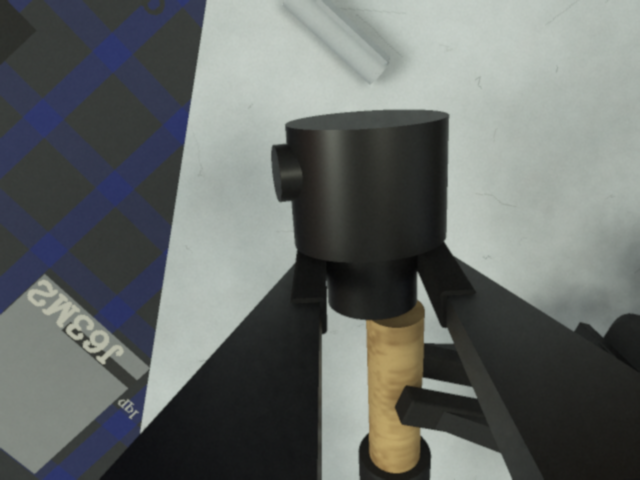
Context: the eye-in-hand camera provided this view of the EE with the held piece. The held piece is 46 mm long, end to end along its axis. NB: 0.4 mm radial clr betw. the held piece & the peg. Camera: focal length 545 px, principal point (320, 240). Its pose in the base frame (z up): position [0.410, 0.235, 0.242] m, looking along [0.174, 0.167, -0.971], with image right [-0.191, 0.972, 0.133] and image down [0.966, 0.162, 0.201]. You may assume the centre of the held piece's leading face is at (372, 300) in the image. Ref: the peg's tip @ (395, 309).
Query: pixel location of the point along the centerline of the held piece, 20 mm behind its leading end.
(370, 226)
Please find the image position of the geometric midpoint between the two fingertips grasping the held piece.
(369, 254)
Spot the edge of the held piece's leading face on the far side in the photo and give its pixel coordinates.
(373, 281)
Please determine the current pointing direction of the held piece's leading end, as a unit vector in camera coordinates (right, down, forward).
[0.06, 0.94, 0.33]
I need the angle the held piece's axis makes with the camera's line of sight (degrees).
64
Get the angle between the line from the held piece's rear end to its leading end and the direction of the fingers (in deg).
90
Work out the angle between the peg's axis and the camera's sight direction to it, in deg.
54
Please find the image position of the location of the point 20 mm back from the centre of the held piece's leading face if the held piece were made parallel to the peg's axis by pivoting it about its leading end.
(371, 231)
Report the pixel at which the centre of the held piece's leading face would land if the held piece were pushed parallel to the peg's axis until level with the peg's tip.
(372, 310)
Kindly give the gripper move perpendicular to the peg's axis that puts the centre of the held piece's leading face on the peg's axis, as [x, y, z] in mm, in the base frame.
[-1.4, 5.6, 1.2]
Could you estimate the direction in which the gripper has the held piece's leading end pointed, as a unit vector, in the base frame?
[0.96, 0.27, -0.12]
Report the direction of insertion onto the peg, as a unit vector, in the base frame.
[0.92, 0.28, -0.28]
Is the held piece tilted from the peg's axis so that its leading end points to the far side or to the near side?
near side
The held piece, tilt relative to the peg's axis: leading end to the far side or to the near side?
near side
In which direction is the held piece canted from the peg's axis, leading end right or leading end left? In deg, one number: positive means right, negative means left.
+1
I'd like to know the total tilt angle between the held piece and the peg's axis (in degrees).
9
